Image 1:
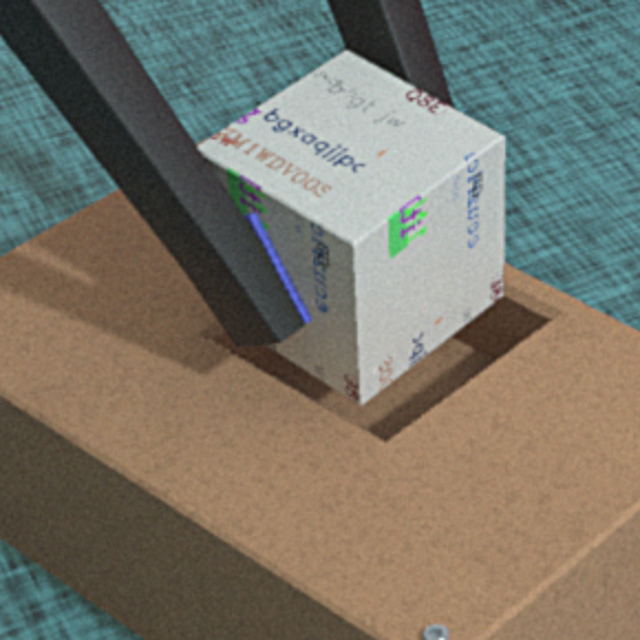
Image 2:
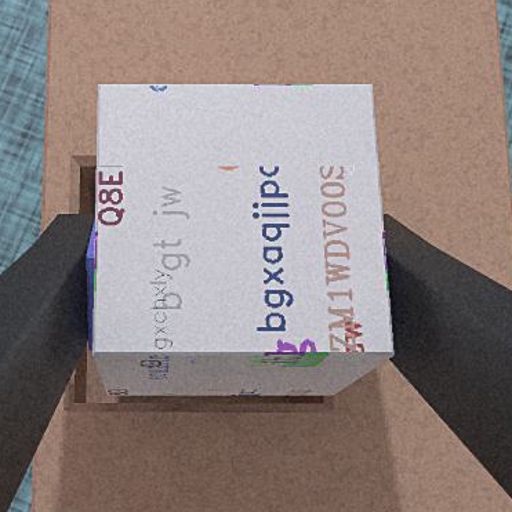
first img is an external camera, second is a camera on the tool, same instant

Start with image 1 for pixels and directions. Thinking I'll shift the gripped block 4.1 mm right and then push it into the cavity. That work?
Not yet. Tilt the gripped block's tail end 5° farther from the camera, pivoting on its bottom. Then make that move, and push it straight in.

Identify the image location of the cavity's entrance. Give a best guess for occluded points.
(381, 322)

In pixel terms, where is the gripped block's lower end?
(357, 302)

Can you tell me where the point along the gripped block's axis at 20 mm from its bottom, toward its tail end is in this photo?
(353, 218)

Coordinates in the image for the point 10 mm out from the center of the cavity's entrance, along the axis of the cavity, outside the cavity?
(378, 278)

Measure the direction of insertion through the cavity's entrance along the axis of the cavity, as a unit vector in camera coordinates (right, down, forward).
[0.01, 0.81, 0.59]

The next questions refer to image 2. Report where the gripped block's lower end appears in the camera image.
(217, 286)

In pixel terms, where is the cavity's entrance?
(197, 279)

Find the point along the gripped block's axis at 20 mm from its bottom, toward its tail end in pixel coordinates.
(227, 252)

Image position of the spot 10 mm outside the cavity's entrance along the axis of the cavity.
(198, 267)

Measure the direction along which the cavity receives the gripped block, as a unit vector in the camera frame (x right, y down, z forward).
[0.05, 0.20, 0.98]

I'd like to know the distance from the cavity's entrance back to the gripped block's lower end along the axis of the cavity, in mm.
5.4

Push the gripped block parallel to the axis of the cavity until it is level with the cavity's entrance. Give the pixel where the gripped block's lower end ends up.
(216, 292)

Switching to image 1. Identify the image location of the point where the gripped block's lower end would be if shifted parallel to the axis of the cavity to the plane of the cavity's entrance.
(358, 326)

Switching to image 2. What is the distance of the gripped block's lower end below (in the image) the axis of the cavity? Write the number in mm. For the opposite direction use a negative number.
2.4

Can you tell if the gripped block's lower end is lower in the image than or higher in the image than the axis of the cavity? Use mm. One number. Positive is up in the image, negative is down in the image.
-2.4

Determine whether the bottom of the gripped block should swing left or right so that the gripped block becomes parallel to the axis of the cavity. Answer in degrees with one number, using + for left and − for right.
-3

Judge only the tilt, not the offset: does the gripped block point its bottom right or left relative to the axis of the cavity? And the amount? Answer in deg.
3° left

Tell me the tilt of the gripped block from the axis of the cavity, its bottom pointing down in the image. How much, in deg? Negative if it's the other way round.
5

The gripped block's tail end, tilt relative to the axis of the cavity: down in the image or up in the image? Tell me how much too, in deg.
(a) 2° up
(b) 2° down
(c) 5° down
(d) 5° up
d
